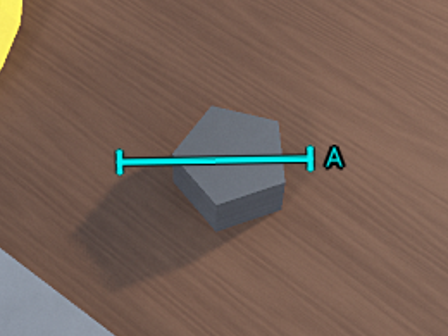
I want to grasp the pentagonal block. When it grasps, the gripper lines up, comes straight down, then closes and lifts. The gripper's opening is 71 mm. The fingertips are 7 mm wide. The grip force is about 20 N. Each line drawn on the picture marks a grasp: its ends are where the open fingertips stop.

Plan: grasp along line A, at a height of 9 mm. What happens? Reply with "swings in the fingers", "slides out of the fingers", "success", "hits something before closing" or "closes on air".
success
